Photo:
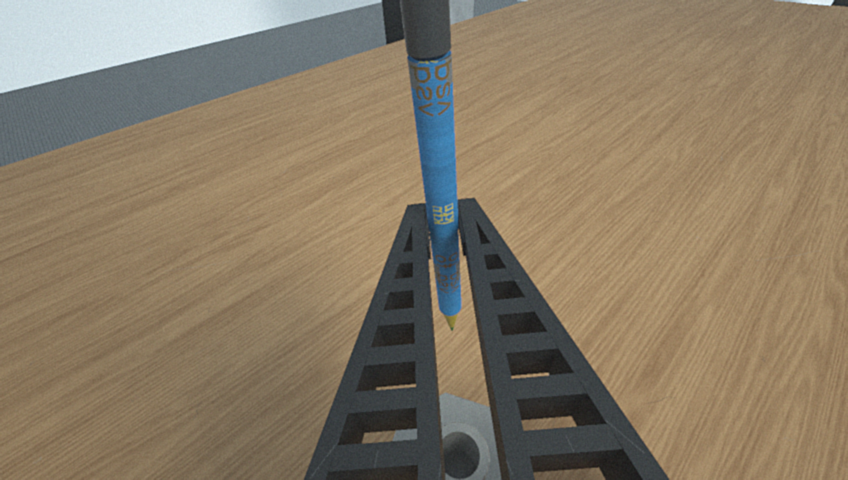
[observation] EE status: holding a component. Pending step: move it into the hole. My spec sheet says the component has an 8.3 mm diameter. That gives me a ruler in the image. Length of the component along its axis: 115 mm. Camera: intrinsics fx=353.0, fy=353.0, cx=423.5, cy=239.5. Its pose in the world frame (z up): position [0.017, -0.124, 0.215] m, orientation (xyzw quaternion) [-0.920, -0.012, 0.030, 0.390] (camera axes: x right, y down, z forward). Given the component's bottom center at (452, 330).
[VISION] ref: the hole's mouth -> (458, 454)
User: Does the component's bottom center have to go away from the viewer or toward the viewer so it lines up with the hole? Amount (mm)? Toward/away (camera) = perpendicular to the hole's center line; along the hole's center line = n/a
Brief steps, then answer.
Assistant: Bottom at (452, 330), hole at (458, 454)
Gap along the axis ≈ 30.2 mm
Pushed straight in, it lands at (451, 365)
Its miss has a component of 87.0 px away from the viewer
Scale that way ≈ 2.44 px/mm
Offset = 87.0 / 2.44 = 35.7 mm
Answer: Toward, 35.7 mm
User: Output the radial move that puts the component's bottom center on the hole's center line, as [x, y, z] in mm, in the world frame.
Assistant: [2.4, -35.8, 0.0]
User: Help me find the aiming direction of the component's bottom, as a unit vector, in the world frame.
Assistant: [0.05, 0.05, -1.00]
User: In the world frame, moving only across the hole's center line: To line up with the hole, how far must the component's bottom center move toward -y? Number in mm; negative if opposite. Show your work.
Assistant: Move to the right ≈ 4.4 mm, along [1.00, -0.06, 0.00]
Move away from the viewer ≈ -35.6 mm, along [0.06, 1.00, 0.00]
y: 4.4 × -0.06 + -35.6 × 1.0 = -35.9 mm
Answer: 35.9
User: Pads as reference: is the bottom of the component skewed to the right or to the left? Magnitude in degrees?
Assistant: 0°
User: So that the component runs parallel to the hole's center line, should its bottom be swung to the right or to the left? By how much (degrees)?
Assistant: Left, 3°
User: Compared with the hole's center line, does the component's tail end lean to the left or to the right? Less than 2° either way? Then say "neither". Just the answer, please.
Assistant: Left
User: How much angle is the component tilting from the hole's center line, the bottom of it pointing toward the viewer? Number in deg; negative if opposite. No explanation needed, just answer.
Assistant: -3
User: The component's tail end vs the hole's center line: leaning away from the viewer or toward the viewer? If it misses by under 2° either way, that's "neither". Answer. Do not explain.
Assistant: Toward
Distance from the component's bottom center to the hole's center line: 35.9 mm
